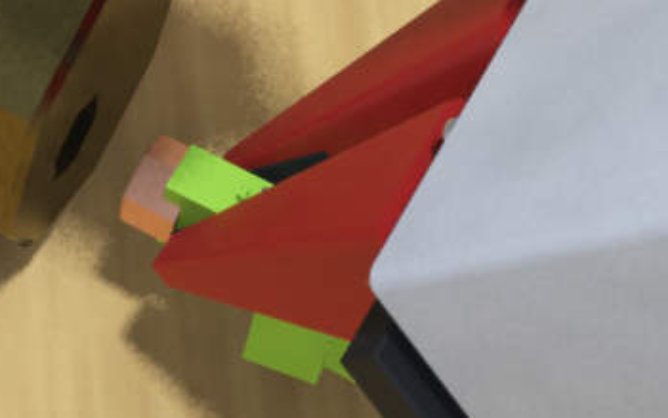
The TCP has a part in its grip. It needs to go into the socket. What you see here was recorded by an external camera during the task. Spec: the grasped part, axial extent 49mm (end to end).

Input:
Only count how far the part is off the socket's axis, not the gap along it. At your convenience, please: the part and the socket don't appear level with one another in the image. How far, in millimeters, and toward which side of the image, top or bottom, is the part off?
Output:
Toward the bottom, 0.8 mm
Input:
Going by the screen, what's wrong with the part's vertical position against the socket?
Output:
It's low
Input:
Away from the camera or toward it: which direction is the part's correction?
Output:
Away from the camera.
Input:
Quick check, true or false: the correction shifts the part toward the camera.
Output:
False
